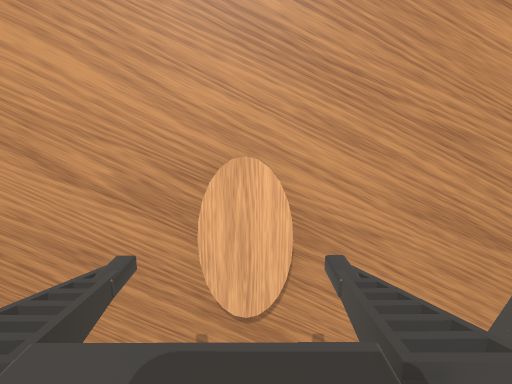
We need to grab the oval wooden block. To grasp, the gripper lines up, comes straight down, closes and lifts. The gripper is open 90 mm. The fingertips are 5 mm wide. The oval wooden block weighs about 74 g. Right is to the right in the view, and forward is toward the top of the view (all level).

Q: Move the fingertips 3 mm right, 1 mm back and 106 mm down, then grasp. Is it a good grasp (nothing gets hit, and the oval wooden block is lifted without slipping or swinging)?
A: No

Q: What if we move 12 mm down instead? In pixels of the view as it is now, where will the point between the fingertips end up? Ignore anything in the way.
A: (232, 253)

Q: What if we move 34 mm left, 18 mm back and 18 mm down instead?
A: (171, 281)

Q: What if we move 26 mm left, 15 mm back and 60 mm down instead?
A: (198, 248)

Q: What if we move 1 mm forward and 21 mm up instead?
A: (227, 279)

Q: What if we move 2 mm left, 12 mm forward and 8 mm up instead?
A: (224, 245)

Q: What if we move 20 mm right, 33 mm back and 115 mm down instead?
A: (263, 244)

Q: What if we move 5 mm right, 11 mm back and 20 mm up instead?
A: (239, 306)
